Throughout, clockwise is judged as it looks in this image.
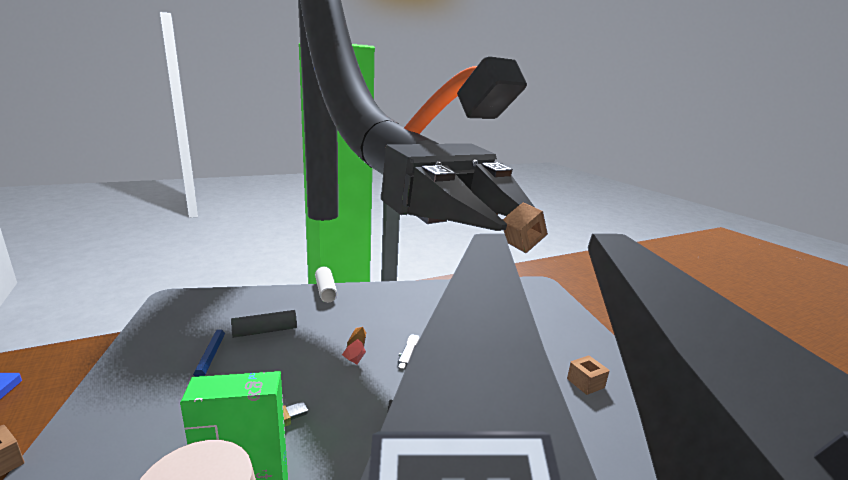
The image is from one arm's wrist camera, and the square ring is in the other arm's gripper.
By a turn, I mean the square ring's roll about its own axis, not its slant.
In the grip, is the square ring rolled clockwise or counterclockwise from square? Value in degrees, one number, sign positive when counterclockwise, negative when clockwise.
32
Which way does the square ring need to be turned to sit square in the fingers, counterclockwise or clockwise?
Clockwise
